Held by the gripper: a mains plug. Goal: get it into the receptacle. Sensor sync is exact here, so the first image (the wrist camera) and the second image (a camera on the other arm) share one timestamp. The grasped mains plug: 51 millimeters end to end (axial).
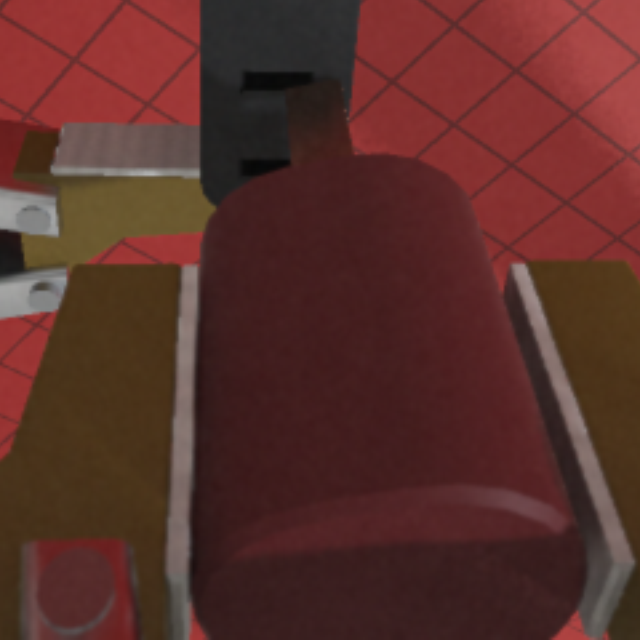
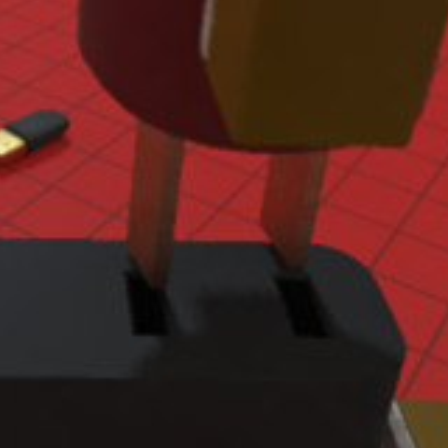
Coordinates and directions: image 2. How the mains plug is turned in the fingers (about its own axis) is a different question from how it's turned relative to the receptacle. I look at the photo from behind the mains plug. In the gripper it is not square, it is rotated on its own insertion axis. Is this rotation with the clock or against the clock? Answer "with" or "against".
against
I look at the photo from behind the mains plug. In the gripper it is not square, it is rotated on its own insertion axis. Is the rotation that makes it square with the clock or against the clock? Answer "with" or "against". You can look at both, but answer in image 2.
with
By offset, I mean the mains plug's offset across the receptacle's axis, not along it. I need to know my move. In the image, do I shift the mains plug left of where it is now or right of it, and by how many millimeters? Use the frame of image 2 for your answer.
Right of it, 1.4 mm
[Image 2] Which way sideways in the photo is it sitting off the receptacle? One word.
left
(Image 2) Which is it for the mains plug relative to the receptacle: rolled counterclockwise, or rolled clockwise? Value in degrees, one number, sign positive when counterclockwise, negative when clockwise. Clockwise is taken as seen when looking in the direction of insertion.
14
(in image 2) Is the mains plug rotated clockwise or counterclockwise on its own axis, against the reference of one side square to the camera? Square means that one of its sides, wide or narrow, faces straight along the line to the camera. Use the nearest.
Counterclockwise
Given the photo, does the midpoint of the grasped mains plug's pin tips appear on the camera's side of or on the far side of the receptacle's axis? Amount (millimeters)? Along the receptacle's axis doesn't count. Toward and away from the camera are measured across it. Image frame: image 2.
5.4 mm to the far side
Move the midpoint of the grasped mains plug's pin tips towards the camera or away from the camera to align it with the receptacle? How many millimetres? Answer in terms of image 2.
5.4 mm towards
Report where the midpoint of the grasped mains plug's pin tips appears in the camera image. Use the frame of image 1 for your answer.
(323, 130)
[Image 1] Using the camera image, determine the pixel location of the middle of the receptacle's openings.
(275, 128)
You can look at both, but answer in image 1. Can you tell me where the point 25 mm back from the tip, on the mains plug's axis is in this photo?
(348, 302)
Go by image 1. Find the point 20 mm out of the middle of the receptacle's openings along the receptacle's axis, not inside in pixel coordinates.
(284, 258)
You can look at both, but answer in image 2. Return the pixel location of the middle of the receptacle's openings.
(225, 302)
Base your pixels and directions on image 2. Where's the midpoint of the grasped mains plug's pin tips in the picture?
(215, 257)
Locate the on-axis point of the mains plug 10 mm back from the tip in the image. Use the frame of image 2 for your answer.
(229, 159)
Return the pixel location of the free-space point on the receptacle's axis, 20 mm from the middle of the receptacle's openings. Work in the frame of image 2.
(259, 85)
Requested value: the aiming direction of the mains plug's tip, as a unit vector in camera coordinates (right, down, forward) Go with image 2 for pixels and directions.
[-0.04, 0.88, 0.48]
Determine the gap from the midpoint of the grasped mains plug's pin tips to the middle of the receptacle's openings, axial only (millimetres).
0.3
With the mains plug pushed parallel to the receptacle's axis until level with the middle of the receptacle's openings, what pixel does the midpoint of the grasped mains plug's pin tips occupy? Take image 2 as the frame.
(214, 260)
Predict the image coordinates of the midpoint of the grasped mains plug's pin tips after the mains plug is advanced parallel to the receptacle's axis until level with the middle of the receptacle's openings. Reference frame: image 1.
(323, 128)
